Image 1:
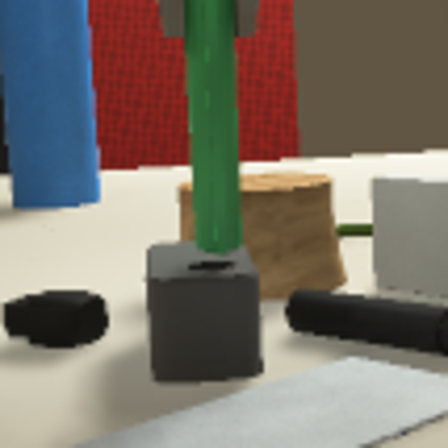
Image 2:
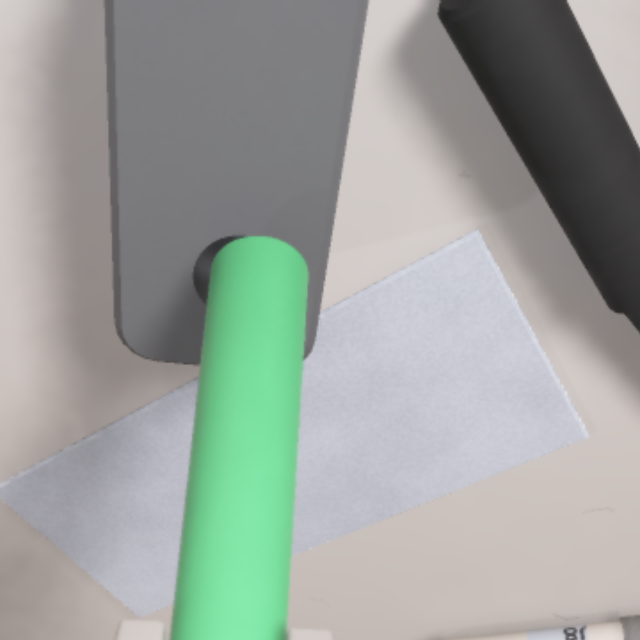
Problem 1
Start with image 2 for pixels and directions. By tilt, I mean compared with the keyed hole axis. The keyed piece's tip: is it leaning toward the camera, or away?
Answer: toward
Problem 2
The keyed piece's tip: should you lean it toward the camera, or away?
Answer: away
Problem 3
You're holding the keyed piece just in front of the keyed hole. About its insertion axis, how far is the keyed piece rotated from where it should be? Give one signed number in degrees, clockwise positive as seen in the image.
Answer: -2°
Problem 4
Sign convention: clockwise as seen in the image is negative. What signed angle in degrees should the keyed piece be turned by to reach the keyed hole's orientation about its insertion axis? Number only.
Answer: -2
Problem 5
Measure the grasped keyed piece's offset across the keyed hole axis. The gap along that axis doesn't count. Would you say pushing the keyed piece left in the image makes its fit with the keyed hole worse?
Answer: No
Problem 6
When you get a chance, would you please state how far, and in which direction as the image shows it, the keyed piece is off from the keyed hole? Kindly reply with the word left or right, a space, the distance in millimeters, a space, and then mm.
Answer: right 2.6 mm
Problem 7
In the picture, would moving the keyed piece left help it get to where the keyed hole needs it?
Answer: Yes
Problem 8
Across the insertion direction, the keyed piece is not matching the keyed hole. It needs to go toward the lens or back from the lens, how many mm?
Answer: Back from the lens, 4.7 mm.
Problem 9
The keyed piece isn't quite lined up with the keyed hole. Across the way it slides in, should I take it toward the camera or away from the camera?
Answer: away
